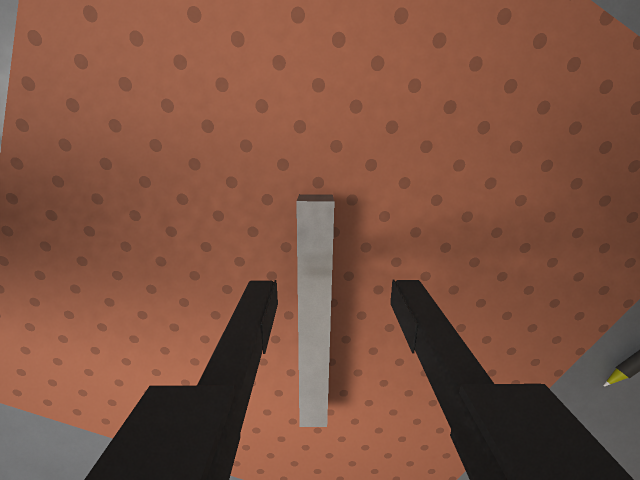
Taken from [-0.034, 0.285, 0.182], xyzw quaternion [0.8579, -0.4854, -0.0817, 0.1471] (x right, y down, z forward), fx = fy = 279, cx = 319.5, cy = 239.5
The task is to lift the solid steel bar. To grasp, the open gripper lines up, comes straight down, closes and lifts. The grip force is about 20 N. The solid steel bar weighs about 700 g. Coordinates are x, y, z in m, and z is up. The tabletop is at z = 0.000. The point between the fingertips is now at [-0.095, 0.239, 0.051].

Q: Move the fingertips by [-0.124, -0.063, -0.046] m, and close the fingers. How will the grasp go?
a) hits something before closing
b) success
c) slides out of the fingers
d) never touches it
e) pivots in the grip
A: e

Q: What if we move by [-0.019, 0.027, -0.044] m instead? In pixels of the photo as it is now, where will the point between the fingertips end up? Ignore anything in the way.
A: [283, 262]
